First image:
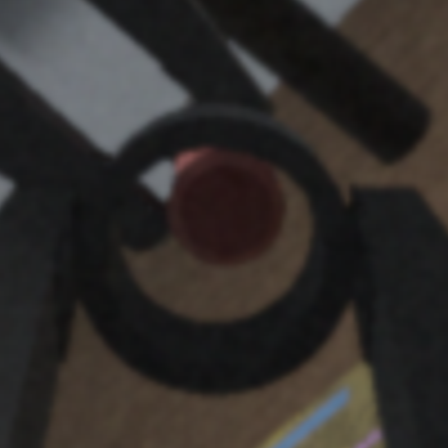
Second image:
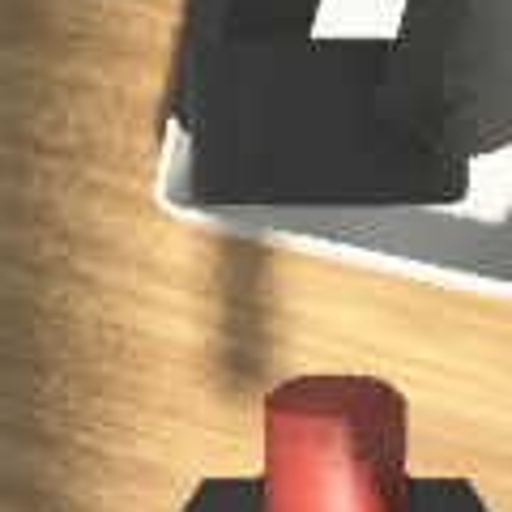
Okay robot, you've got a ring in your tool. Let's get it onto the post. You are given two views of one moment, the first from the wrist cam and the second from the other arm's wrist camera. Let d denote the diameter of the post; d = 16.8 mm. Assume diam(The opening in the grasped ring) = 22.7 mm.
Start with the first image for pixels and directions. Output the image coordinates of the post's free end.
(226, 211)

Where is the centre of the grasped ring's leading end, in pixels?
(215, 227)

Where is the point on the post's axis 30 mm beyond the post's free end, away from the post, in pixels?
(229, 264)

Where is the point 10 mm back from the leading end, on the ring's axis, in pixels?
(215, 247)

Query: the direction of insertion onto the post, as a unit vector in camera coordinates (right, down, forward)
[0.00, -0.11, 0.99]

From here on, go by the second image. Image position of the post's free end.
(335, 385)

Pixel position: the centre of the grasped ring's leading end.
(329, 201)

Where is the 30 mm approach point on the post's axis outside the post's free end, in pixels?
(335, 114)

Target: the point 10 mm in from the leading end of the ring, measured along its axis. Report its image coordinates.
(329, 104)

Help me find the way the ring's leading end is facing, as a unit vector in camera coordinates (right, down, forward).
[0.00, 0.97, 0.24]

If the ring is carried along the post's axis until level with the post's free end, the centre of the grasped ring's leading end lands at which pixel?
(330, 389)

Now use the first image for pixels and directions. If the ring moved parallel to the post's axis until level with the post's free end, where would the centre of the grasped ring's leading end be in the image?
(215, 196)

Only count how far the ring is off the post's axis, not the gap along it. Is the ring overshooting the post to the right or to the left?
left

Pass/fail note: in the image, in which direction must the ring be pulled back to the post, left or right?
Right

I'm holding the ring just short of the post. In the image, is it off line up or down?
up

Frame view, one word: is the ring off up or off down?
up
